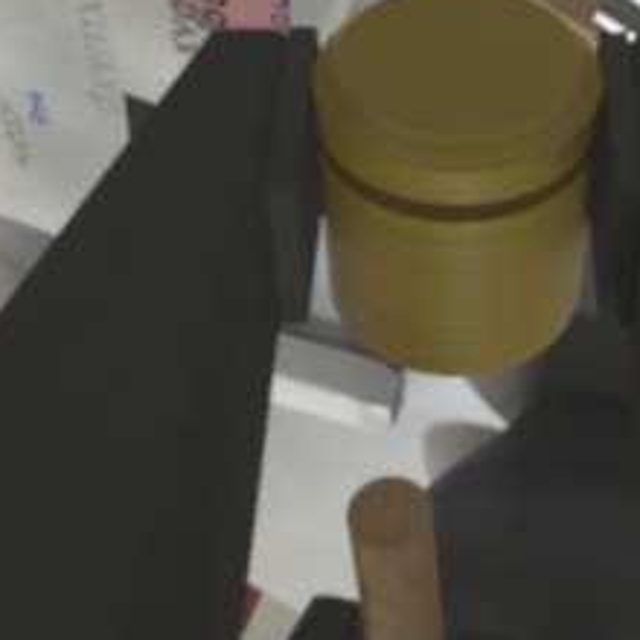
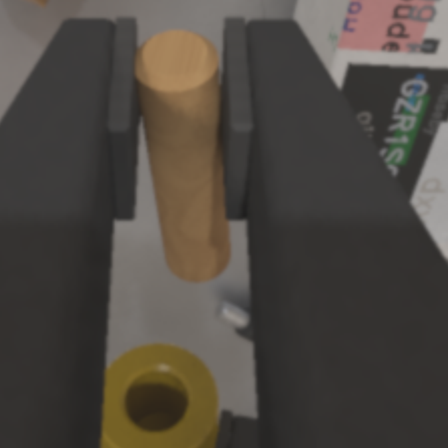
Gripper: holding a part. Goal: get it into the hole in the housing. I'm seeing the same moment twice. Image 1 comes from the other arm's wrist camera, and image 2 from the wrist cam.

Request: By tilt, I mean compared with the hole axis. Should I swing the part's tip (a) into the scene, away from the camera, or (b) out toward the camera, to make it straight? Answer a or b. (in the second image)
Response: b
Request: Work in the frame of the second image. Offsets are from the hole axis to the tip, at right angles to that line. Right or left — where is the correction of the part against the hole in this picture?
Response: Left
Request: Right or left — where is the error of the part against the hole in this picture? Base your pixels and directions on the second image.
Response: Right
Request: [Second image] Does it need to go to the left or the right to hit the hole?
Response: left
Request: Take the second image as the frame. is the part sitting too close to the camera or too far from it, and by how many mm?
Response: too far from the camera, 0.7 mm
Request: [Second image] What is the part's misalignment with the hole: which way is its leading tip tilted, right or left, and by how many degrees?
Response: Right, 3.9 degrees
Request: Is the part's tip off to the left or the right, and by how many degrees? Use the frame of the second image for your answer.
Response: The right, 3.9°
